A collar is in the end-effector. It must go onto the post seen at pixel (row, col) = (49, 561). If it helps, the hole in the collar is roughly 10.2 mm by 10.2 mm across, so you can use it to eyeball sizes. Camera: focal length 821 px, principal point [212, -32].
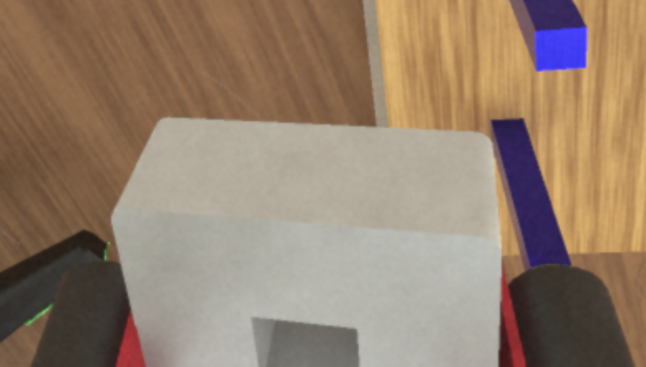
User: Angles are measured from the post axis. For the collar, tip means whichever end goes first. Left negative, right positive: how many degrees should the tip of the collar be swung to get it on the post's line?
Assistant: -6°
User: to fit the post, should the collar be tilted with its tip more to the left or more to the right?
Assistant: left
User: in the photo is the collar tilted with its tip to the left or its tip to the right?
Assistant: right
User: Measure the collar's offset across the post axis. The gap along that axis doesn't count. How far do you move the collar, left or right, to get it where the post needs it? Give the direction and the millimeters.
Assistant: 33 mm right
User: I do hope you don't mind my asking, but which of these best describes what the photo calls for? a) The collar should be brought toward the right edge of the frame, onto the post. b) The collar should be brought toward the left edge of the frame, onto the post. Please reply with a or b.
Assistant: a
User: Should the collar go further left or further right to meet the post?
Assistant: right
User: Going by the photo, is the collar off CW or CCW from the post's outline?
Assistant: It's off 3° CW.
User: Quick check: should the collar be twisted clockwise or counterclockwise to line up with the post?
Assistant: counterclockwise
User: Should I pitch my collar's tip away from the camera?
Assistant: No.
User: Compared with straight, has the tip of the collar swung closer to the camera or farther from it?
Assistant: farther
